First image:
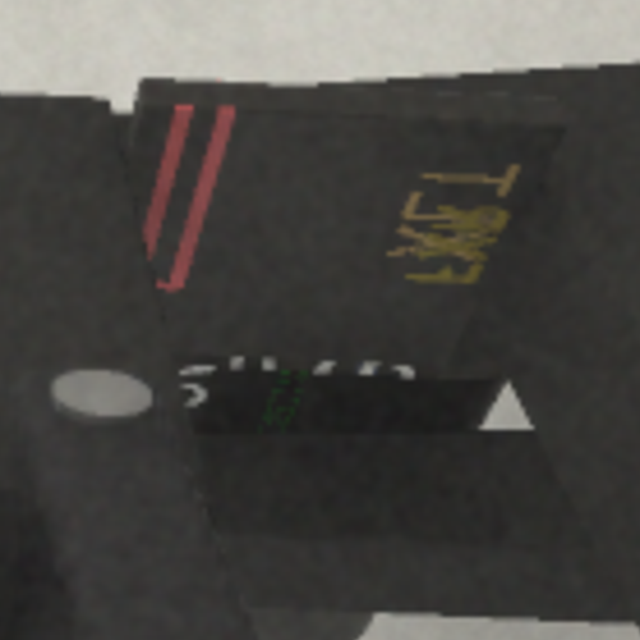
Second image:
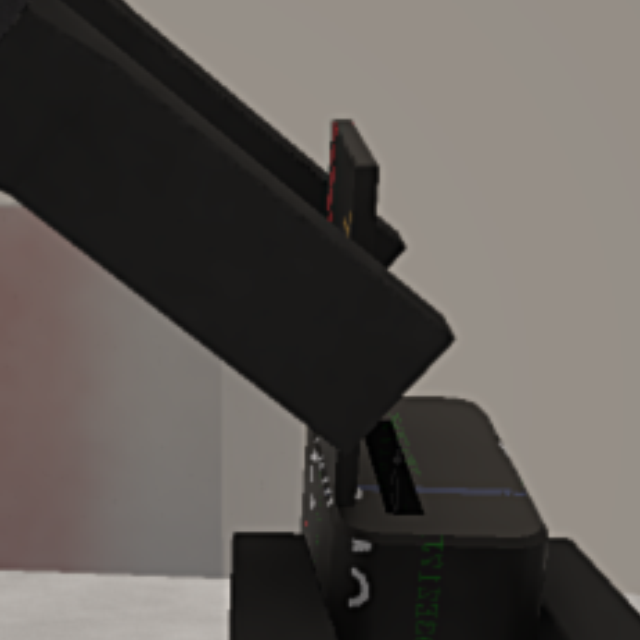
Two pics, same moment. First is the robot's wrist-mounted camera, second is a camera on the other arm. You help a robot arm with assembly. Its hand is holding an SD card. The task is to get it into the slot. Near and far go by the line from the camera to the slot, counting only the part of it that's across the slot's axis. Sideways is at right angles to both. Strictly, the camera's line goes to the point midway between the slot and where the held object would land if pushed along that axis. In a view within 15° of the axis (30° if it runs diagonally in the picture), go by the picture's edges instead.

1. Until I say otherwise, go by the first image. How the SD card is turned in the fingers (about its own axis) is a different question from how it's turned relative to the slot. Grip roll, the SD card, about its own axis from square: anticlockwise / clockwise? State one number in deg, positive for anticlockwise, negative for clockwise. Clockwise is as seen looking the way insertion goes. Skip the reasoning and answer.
0

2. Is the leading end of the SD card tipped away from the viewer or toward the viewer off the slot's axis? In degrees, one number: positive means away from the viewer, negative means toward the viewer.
0

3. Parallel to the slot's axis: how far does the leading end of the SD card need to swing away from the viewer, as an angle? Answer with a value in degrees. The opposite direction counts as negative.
0

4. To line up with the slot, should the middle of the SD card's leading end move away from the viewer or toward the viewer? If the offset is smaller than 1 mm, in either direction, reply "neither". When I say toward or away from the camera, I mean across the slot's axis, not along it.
Away

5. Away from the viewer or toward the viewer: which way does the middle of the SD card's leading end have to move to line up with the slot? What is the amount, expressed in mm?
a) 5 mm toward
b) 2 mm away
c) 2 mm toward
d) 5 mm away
d

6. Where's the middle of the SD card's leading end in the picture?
[261, 345]

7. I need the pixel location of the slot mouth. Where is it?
[264, 273]

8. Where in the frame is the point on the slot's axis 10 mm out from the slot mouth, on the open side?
[289, 203]

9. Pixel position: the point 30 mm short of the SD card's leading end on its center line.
[346, 118]

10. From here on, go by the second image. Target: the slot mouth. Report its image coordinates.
[389, 463]

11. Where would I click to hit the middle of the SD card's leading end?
[333, 458]

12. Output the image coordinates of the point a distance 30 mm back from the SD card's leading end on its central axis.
[352, 161]

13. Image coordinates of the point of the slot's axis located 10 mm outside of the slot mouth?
[396, 368]

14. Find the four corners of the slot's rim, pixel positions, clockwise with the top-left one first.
[358, 418], [391, 419], [425, 515], [386, 514]

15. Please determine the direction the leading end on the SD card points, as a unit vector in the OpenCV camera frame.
[0.00, 0.94, 0.34]

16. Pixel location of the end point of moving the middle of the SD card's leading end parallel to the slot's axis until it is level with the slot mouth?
[333, 459]

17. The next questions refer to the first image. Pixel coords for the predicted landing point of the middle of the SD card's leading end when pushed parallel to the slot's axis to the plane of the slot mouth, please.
[261, 346]
